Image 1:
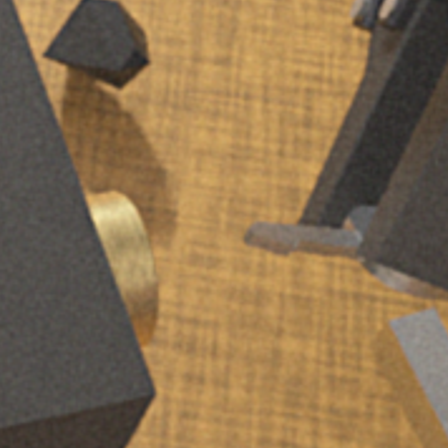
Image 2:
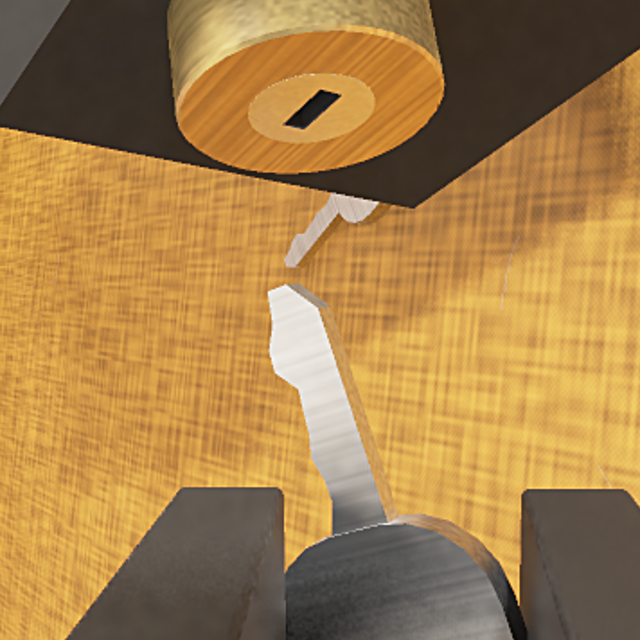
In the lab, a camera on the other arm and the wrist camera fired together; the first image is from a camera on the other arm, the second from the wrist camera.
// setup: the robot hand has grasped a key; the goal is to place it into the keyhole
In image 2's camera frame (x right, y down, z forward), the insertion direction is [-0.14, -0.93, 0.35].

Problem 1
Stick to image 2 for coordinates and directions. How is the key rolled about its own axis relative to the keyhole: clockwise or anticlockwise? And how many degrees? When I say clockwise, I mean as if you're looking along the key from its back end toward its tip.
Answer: 23° clockwise

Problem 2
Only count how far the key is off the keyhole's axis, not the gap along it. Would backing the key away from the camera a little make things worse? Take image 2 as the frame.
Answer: No
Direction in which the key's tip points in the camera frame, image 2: [-0.31, -0.95, 0.05]
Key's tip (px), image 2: (283,287)
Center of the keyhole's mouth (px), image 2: (311,109)
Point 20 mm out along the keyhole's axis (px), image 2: (338,294)
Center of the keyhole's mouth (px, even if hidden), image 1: (128,270)

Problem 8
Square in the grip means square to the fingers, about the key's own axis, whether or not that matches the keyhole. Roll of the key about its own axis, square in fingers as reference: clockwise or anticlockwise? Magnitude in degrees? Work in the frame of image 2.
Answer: 25° anticlockwise
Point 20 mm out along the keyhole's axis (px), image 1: (239,246)

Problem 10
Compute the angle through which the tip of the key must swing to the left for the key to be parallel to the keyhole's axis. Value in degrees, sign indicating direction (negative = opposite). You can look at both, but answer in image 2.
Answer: -10

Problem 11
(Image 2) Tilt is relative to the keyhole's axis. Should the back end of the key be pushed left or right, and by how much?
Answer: Left, 10°
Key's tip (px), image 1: (247,236)
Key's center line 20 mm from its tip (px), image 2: (351,496)
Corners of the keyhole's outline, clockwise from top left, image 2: (282,124), (320,88), (342,94), (303,129)
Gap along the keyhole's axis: 19 mm

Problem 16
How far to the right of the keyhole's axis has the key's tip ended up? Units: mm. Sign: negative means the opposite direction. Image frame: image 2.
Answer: -5

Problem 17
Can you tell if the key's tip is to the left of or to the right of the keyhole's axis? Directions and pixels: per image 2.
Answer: Left
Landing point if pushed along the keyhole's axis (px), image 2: (260,104)
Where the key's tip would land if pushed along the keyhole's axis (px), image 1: (137,260)
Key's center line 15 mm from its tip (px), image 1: (321,244)

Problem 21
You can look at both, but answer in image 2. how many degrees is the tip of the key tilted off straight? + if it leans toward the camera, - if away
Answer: +17°

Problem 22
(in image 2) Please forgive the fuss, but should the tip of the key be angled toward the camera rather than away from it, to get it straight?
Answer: No
